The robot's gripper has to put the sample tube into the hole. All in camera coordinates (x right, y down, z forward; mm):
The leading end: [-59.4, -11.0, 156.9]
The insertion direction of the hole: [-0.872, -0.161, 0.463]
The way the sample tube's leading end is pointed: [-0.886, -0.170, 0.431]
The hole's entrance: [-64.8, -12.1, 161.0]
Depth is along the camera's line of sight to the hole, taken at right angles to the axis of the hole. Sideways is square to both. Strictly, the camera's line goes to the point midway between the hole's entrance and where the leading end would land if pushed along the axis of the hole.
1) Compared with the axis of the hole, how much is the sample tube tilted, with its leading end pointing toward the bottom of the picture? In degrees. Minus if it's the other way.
0
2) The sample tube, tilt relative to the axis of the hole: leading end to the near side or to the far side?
near side
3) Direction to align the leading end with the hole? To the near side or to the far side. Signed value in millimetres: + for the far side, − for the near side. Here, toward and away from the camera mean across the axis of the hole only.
1.1
